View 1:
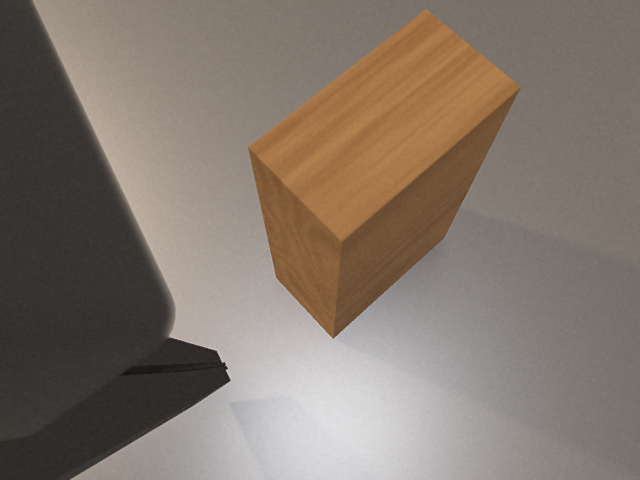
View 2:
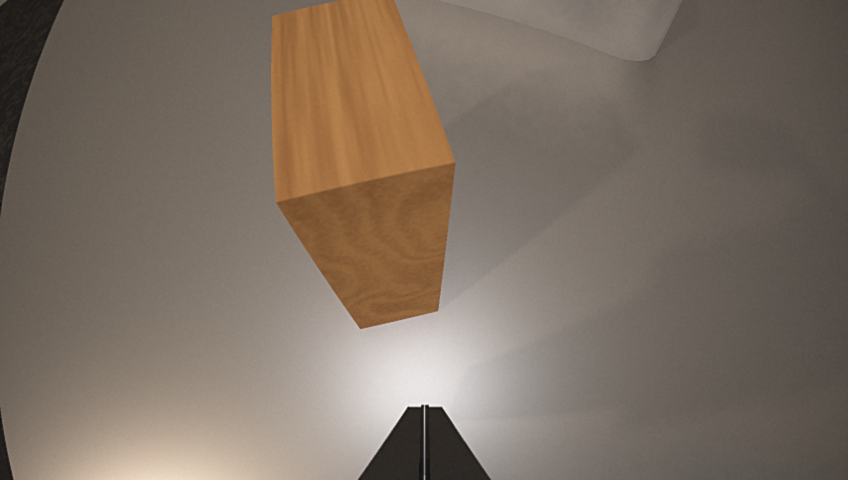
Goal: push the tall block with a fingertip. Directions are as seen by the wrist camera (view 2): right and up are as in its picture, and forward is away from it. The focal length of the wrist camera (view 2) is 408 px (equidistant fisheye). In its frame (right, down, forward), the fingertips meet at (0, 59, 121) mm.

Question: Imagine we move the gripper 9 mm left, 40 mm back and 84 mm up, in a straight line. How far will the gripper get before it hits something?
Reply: About 52 mm
